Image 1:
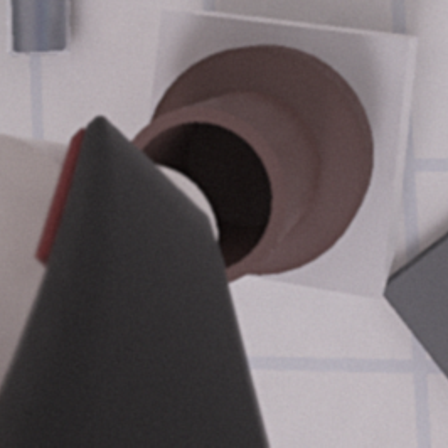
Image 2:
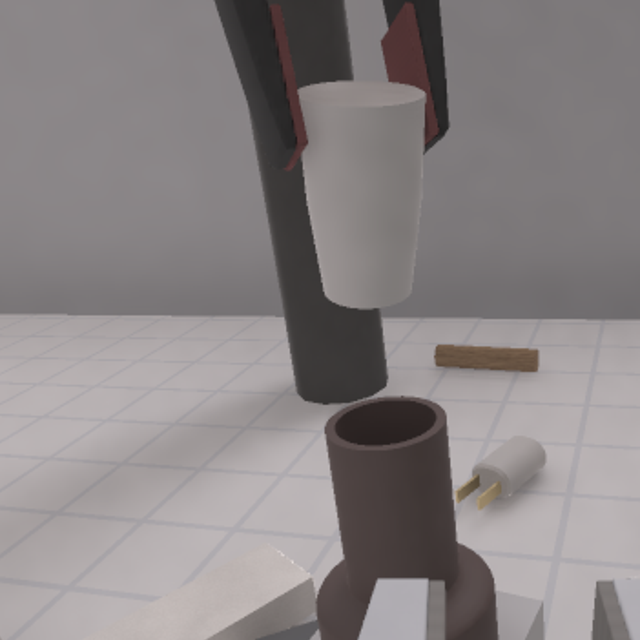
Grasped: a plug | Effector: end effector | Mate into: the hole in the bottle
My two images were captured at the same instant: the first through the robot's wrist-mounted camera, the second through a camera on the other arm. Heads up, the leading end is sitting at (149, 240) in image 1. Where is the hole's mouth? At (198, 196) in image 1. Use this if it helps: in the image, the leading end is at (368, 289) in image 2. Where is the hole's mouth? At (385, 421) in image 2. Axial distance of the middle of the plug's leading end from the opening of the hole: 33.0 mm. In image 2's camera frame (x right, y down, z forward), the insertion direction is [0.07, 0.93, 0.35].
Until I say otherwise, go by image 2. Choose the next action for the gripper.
Tilt the plug's tail end 4.2° to the left and 10.3° further from the camera, pivoting on its leading end. Shift the plug 1.1 mm nearer to the camera. Then guide it straight in.
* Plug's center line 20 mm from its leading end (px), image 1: (82, 248)
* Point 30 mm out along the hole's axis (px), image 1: (149, 229)
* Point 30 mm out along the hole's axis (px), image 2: (371, 302)
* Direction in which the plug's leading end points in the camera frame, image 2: [-0.02, 0.86, 0.50]
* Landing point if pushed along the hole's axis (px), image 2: (383, 419)
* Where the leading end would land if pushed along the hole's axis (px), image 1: (203, 201)
